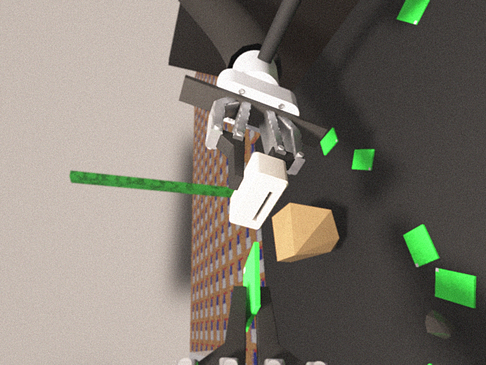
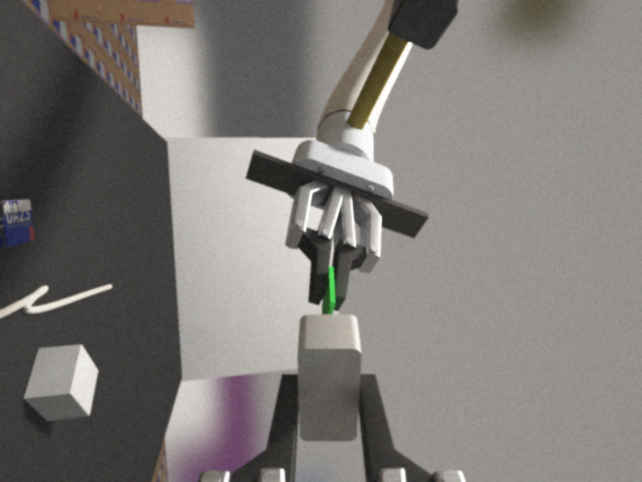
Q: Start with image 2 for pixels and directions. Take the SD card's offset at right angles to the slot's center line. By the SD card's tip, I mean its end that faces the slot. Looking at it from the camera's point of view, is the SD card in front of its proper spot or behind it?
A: behind
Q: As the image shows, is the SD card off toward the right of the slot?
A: Yes
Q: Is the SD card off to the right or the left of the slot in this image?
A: The right
